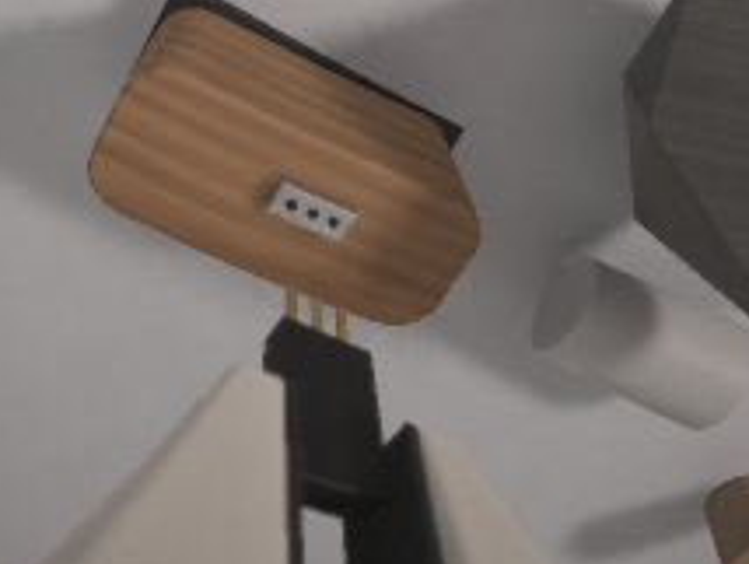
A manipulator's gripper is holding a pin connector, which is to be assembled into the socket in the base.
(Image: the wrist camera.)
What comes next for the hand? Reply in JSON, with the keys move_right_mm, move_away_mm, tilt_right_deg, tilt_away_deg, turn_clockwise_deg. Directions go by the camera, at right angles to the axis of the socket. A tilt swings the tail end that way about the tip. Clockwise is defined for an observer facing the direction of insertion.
{"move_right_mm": 0.0, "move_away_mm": 0.1, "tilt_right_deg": 0, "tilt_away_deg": 0, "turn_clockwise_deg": -3}
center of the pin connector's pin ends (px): [316, 302]
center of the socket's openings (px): [312, 214]
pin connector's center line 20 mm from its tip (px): [320, 406]
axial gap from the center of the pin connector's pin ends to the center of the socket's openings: 23.5 mm
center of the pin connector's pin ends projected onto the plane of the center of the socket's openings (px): [312, 214]
